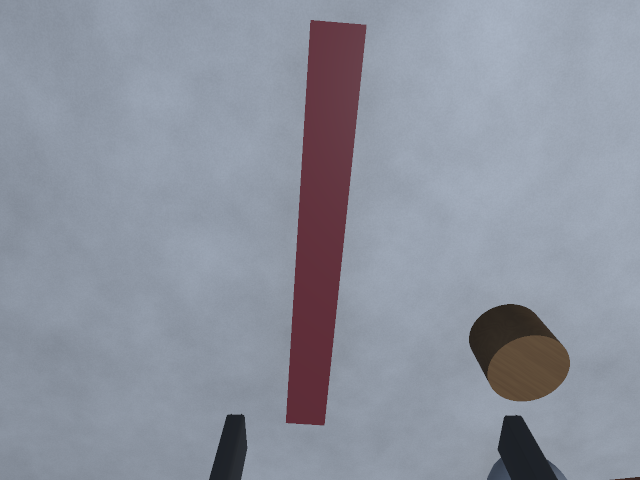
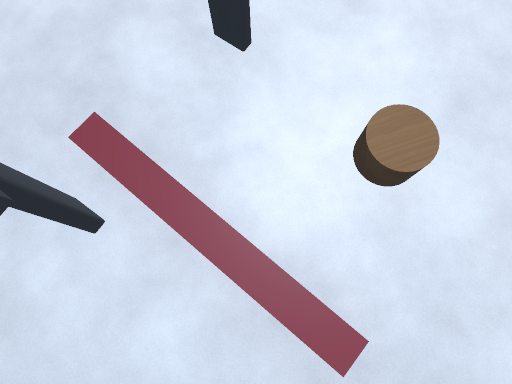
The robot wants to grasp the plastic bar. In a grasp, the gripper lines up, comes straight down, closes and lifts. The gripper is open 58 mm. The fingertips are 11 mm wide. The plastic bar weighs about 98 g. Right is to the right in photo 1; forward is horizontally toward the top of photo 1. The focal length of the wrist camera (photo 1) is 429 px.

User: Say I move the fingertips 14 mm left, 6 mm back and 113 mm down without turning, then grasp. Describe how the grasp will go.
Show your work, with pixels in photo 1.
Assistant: Open fingertips: (258, 256) and (379, 256)
Their height above the table: 18 mm
Way in: clear.
The fingers overlap it by 9 mm from their tips.
Width at the pads: 21 mm
Once gripped, the pads press on it about 5° from head-on.
Weight: about 98 g
Center of mass: (319, 249), 1 mm horizontally from the middle of where it's gripped
The pads can hold that.
Answer: It's held firmly, and lifts cleanly.
